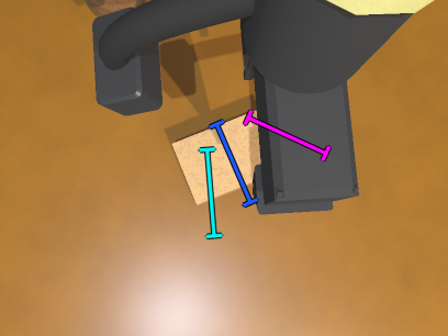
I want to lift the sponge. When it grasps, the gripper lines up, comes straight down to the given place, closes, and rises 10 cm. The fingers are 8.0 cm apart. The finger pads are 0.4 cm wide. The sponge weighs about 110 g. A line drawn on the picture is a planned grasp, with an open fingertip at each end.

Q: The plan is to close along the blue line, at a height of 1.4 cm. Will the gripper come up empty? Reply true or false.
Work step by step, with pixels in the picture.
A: Open fingertips: [216, 124] and [250, 202]
Way in: clear.
The fingers overlap it by 1.2 cm from their tips.
Width at the pads: 5.9 cm
Once gripped, the pads press on it head-on.
Weight: about 110 g
Center of mass: [230, 157], 0.1 cm horizontally from the middle of where it's gripped
The pads can hold that.
Answer: false
